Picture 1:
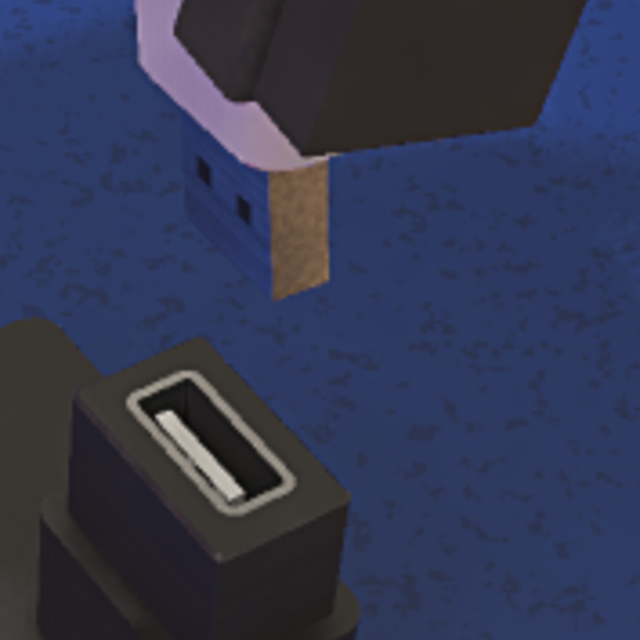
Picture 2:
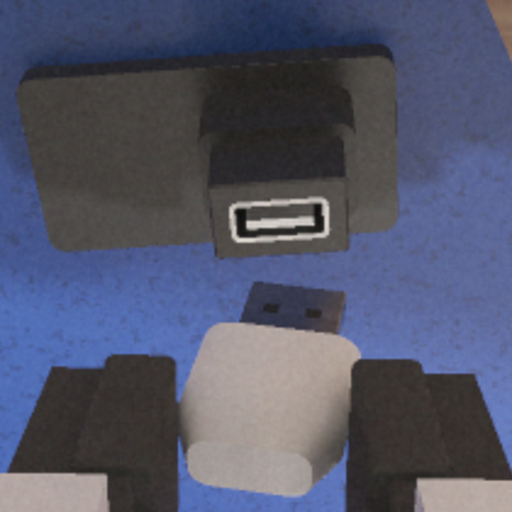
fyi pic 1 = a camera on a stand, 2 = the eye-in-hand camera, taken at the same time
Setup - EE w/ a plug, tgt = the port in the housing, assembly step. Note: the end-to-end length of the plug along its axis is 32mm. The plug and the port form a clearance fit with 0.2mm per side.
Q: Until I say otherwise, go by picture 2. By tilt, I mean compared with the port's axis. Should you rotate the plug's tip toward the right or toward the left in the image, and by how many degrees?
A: Toward the left, 10°

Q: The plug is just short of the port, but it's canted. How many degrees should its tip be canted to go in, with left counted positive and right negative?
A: +10°

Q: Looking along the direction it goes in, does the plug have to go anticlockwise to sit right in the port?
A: Yes

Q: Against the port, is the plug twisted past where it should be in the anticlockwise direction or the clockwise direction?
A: clockwise

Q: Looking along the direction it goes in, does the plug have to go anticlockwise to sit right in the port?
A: Yes

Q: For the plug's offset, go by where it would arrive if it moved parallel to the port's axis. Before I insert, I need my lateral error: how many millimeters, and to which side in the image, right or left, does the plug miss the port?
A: 2.4 mm, right
